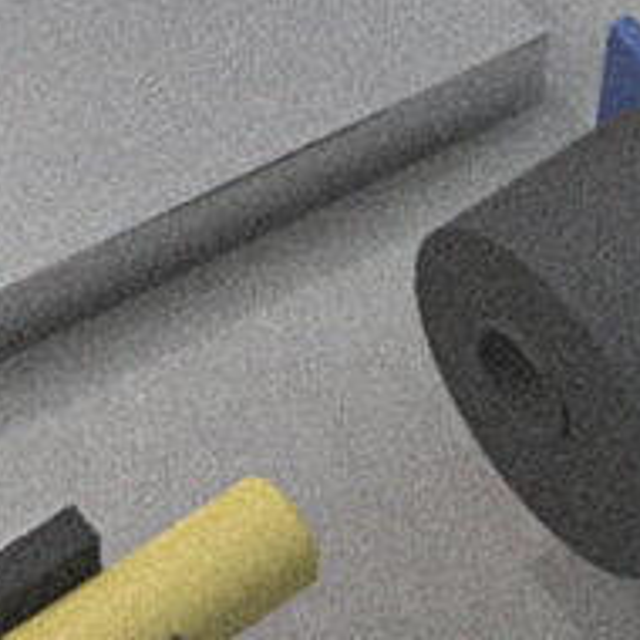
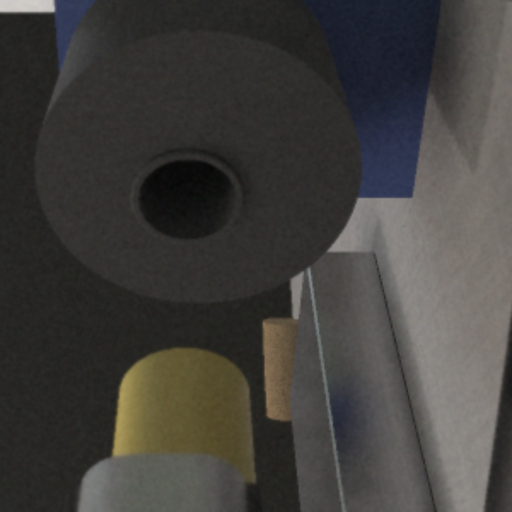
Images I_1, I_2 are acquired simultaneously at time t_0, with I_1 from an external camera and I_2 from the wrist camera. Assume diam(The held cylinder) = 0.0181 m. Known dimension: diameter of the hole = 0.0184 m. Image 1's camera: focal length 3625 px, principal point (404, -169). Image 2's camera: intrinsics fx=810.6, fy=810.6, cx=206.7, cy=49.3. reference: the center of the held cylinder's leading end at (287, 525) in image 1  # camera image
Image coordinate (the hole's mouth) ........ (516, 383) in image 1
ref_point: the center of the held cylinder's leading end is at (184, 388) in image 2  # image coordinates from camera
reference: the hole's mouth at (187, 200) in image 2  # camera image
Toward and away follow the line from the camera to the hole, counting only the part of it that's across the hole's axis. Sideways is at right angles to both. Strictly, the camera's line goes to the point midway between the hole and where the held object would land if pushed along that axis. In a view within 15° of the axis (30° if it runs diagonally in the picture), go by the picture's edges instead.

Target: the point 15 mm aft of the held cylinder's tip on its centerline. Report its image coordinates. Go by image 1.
(204, 581)
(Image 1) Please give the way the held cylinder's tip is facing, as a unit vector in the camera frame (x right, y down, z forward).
[0.78, -0.45, 0.43]
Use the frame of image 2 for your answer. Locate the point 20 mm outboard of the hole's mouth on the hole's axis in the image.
(185, 274)
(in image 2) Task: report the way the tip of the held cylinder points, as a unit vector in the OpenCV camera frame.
[-0.01, -0.44, 0.90]
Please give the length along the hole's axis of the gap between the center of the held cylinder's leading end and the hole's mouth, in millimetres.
41.8
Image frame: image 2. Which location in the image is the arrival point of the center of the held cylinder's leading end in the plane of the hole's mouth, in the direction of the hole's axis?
(188, 206)
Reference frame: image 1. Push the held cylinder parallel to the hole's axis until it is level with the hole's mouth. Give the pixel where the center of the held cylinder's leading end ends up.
(511, 378)
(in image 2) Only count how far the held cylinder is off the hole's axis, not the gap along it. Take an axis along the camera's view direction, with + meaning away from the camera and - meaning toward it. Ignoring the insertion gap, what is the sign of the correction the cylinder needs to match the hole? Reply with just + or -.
-
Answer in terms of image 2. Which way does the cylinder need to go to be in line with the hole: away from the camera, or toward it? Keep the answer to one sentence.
It needs to go toward the camera.
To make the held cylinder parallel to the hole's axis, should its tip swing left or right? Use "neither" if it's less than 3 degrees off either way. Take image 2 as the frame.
neither
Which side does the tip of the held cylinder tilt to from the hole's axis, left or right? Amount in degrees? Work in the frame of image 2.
0 degrees
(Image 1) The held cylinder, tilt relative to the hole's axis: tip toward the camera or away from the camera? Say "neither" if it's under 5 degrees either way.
neither
